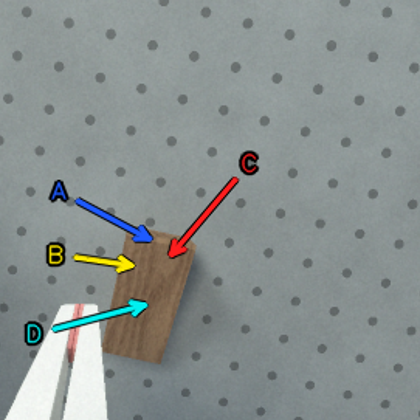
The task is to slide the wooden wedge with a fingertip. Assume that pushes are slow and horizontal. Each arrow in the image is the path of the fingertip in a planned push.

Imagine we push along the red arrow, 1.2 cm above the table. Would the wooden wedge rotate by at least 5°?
No
